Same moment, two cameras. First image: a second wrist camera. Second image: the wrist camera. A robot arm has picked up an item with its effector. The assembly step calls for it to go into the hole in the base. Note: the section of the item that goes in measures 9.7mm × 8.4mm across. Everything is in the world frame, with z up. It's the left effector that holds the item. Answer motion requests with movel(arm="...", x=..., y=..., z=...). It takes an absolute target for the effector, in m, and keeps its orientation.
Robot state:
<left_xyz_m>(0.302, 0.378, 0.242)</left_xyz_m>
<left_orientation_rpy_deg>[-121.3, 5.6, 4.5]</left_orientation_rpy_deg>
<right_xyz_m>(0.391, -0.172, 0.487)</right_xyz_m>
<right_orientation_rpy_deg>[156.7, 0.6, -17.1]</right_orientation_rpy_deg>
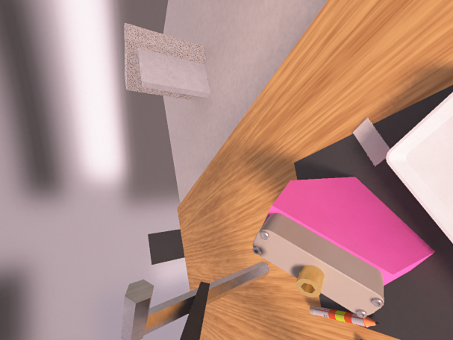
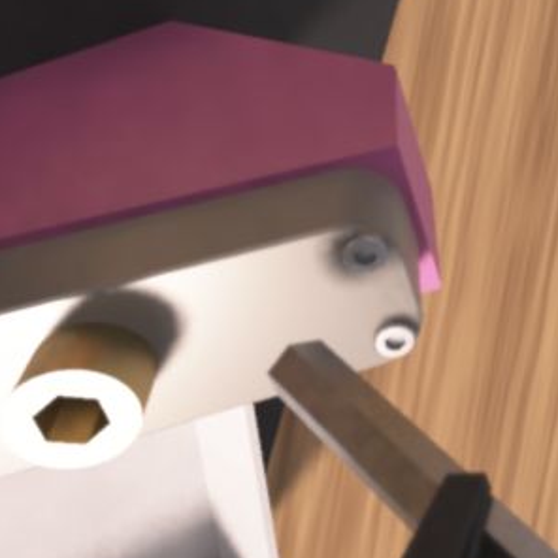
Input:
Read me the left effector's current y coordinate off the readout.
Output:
0.378
